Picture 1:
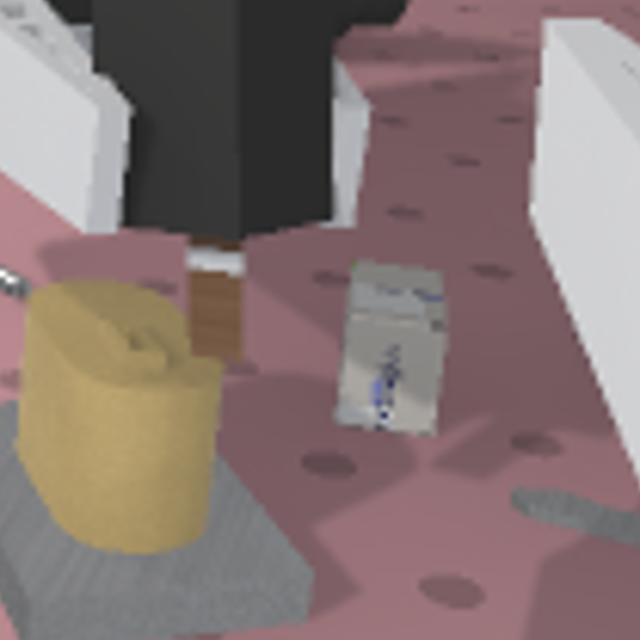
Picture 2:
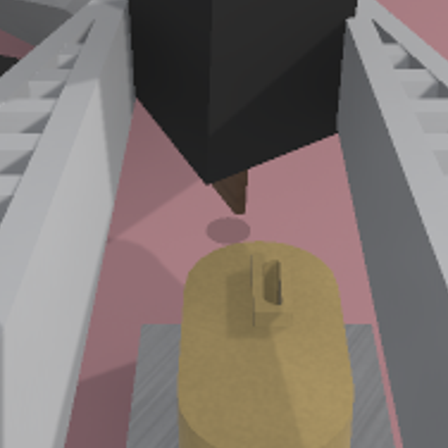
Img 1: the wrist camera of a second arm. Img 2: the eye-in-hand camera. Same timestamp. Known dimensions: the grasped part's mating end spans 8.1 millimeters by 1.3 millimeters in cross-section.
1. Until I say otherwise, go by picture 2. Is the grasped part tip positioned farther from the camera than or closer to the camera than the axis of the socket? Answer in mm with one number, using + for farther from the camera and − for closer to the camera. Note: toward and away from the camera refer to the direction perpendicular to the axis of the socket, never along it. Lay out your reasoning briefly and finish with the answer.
Picture 2: lower end at [226, 198], socket at [271, 281]
Picture 1: lower end at [218, 357], socket at [132, 336]
Let g be the gap along the axis, d the offset away from picture 2's camera, and s the offset to the right in picture 2
s ≈ -6.2 mm
In picture 2 it looks 11.2 mm out along the axis: 0.78 g + 0.63 d + 0.02 s = 11.2
In picture 1 it looks -1.6 mm out along the axis: 0.93 g - 0.36 d - 0.13 s = -1.6
Solving: g = 3.0 mm, d = 14.3 mm
Answer: 14.3

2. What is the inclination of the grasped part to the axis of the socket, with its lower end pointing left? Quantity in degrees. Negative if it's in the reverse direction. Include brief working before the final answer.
Lower end at [226, 198]
30 mm back along its center line: [235, 25]
If it were straight, that would be at [226, 1]
The difference has a component of 10.6 px right
At about 7.98 px/mm, that's 10.6 / 7.98 = 1.3 mm
Its upper end leans asin(1.3 / 30) = 2° that way, so its lower end points left
Answer: 2

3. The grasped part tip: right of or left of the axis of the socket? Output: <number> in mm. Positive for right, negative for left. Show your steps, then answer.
Lower end at [226, 198], socket at [271, 281]
Gap along the axis ≈ 3.0 mm
Pushed straight in, it lands at [226, 216]
Its miss has a component of 45.4 px left
Scale that way ≈ 7.37 px/mm
Offset = 45.4 / 7.37 = 6.2 mm
Answer: -6.2

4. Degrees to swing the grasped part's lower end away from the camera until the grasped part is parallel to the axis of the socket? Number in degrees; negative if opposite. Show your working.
Lower end at [226, 198]
30 mm back along its center line: [235, 25]
If it were straight, that would be at [226, 1]
The difference has a component of 19.0 px closer to the camera
At about 3.14 px/mm, that's 19.0 / 3.14 = 6.1 mm
Its upper end leans asin(6.1 / 30) = 12° that way, so its lower end points farther from the camera
Answer: -12

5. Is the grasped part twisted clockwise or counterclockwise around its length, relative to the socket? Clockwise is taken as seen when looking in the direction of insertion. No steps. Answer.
Counterclockwise

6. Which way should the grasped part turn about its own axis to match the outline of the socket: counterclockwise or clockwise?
Clockwise
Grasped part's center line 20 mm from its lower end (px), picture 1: [216, 192]
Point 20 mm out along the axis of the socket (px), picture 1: [146, 186]
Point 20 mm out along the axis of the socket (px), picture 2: [274, 148]
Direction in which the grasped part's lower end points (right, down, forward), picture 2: [-0.04, 0.80, 0.60]
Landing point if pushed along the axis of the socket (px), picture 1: [216, 381]
